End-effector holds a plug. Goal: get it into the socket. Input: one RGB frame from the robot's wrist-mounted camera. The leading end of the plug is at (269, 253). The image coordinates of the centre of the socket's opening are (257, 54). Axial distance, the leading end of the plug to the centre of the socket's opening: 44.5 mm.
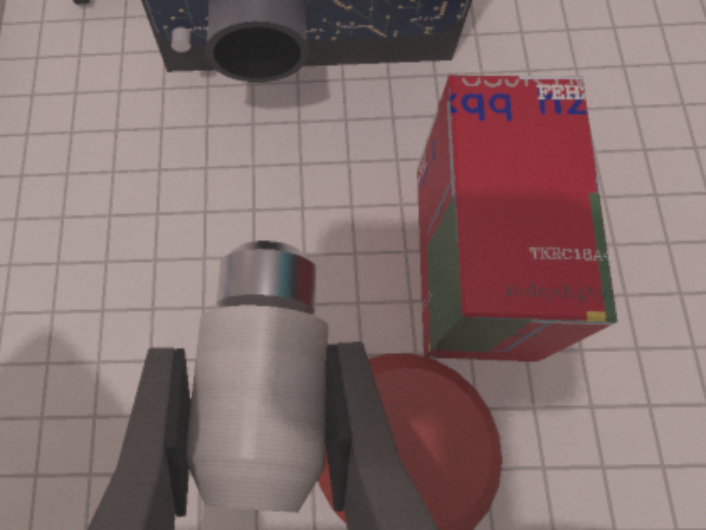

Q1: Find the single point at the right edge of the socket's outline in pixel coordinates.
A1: (300, 54)
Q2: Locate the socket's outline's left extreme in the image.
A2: (213, 54)
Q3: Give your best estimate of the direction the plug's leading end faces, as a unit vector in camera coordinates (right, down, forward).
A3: [0.07, -0.91, 0.41]
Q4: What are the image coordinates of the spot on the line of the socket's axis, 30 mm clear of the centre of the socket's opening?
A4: (256, 181)
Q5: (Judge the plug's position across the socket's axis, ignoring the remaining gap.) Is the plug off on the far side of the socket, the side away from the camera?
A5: Yes
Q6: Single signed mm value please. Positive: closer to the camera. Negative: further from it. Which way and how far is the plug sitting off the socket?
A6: -2
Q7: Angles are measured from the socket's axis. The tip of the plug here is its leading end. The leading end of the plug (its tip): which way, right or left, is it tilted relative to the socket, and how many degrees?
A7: Right, 4°
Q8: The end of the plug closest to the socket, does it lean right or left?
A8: It leans right.
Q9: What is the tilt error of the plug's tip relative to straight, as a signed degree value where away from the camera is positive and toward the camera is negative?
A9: +3°
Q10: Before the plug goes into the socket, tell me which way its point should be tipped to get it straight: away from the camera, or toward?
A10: Toward
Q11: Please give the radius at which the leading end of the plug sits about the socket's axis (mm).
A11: 3 mm
